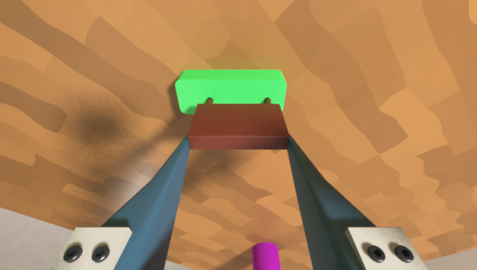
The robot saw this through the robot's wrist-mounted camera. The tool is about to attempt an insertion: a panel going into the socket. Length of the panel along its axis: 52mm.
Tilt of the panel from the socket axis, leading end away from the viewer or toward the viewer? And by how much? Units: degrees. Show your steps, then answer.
If it were straight, the panel would be seen about 29° from end-on
It's seen about 29° from end-on
Its back end leans 29 - 29 = 0°
Final answer: 0 deg
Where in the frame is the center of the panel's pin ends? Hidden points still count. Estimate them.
(238, 100)
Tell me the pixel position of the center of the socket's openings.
(238, 100)
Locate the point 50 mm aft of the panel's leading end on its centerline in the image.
(238, 141)
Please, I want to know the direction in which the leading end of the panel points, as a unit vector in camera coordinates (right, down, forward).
[0.00, -0.63, 0.78]
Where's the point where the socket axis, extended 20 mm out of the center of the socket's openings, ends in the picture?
(238, 114)
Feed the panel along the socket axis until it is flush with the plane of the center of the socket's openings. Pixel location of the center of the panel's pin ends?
(238, 100)
